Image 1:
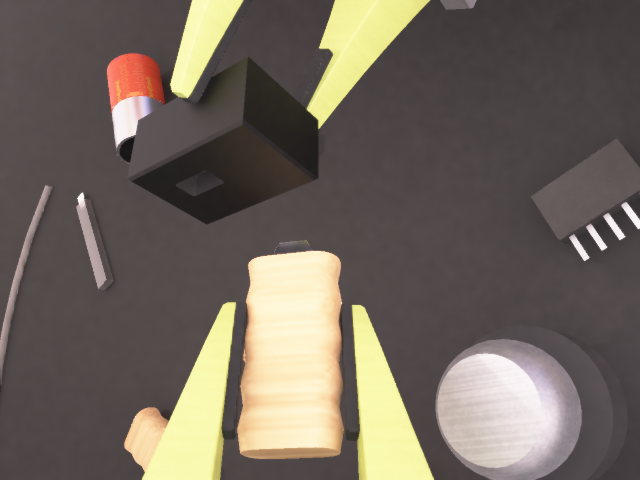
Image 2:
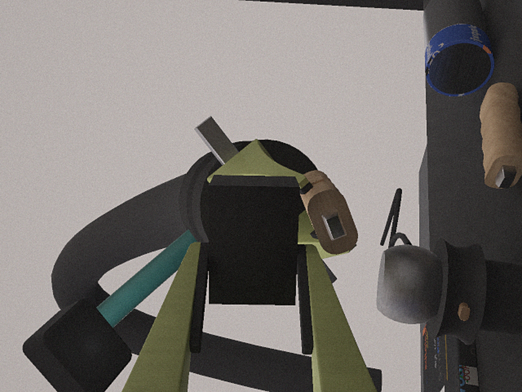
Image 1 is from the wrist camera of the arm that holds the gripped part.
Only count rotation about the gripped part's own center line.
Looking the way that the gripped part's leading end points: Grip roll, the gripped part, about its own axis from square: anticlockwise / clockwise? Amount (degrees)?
anticlockwise, 15°
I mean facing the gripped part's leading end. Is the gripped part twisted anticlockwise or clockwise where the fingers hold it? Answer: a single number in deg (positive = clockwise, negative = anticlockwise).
+15
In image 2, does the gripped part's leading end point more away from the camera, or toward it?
toward
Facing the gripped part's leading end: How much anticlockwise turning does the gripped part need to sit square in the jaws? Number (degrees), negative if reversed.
+15
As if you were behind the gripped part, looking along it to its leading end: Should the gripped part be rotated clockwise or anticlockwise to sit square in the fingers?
clockwise
